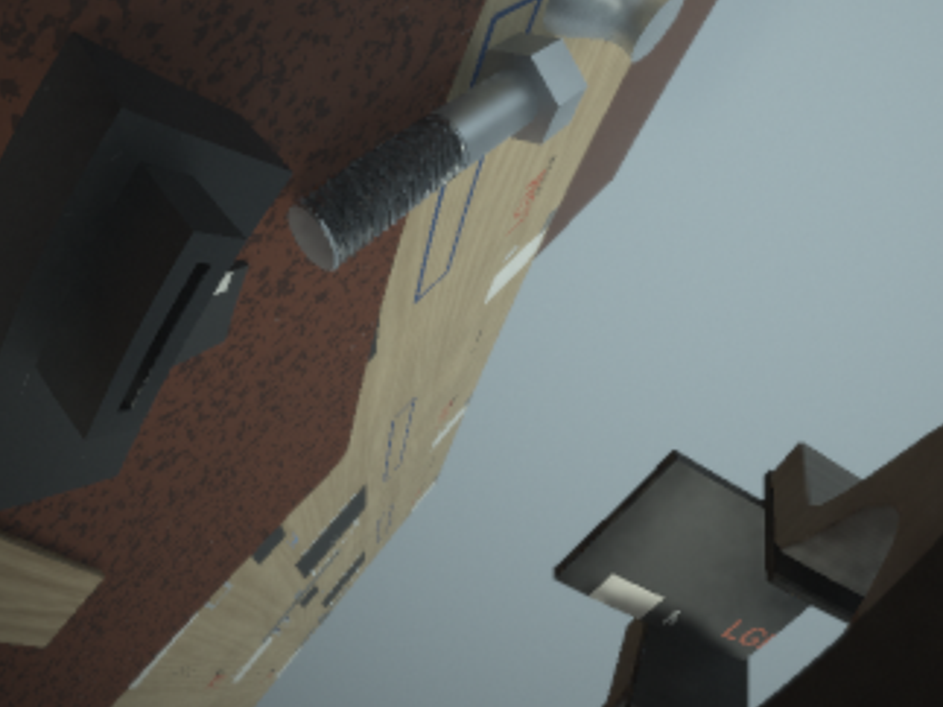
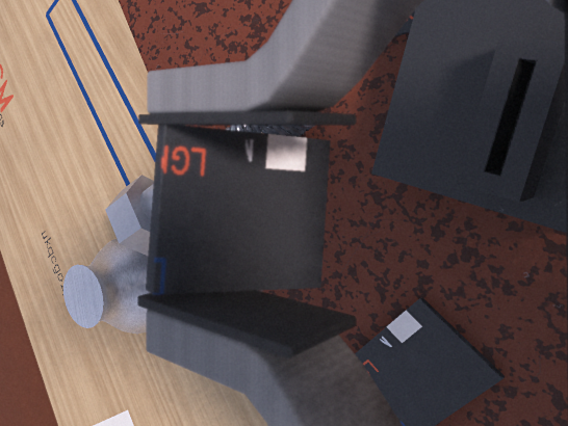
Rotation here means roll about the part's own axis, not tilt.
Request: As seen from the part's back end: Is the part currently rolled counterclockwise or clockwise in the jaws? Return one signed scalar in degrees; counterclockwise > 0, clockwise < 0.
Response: -1
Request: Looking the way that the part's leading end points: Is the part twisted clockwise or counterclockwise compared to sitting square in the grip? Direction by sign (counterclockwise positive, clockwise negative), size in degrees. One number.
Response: -1
